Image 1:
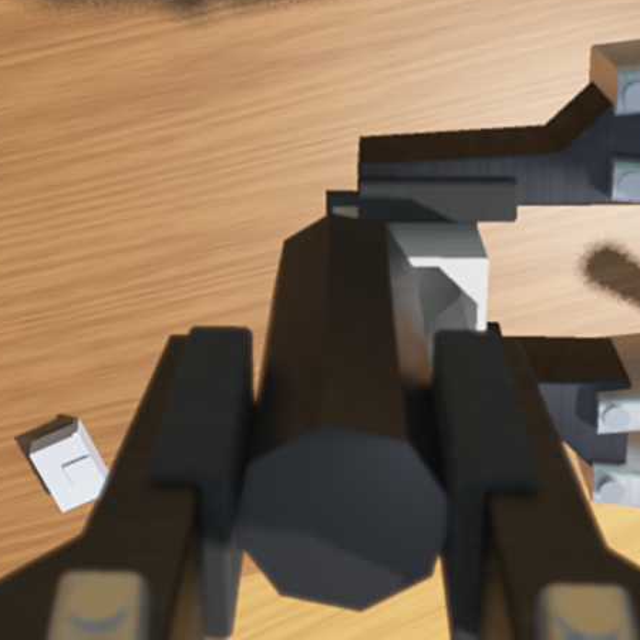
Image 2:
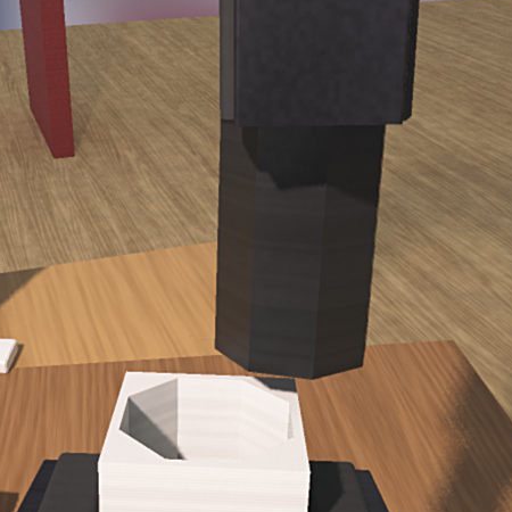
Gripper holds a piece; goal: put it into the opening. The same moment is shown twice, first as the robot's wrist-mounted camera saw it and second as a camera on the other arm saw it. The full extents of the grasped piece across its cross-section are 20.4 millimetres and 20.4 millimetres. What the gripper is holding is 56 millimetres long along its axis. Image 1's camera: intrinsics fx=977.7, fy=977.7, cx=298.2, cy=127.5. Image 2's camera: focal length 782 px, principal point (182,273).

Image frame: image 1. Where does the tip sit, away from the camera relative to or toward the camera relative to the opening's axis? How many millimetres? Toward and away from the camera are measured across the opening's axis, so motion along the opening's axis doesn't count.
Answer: Toward, 12 mm

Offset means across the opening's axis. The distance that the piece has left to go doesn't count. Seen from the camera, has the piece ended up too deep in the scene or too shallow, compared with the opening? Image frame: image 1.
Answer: Too shallow

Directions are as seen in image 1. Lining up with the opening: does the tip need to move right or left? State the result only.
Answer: Right

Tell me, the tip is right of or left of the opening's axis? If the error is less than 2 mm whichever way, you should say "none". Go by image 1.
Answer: Left
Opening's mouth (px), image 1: (408,328)
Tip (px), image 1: (343,278)
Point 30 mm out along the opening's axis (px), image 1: (422,435)
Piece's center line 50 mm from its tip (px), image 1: (342,481)
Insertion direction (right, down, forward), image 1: [0.05, -0.28, 0.96]
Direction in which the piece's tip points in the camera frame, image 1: [0.05, -0.28, 0.96]
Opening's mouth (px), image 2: (207,415)
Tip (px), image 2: (291,345)
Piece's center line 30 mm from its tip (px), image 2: (303,133)
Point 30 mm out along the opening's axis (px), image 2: (212,193)
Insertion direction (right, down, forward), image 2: [-0.01, 0.95, 0.31]
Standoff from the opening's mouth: 6 mm
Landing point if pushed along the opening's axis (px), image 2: (289,383)
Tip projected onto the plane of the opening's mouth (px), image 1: (343,262)

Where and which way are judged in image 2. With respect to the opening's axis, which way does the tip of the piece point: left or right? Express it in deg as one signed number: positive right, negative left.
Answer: 0
